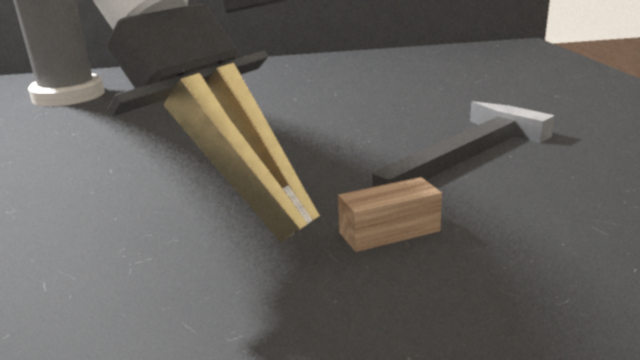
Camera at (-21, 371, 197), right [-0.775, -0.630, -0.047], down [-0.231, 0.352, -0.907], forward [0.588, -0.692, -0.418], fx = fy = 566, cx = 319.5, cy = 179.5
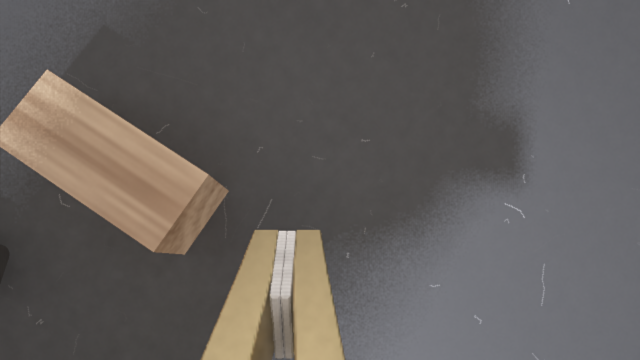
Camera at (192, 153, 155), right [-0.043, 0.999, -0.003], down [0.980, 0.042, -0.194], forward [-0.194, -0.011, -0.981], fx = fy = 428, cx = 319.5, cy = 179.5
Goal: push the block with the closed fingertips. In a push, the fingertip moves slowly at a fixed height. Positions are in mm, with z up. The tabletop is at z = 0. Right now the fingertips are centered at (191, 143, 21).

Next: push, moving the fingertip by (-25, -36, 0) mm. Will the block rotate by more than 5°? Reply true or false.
true

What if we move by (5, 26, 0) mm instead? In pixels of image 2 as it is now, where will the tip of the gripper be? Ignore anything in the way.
(371, 279)
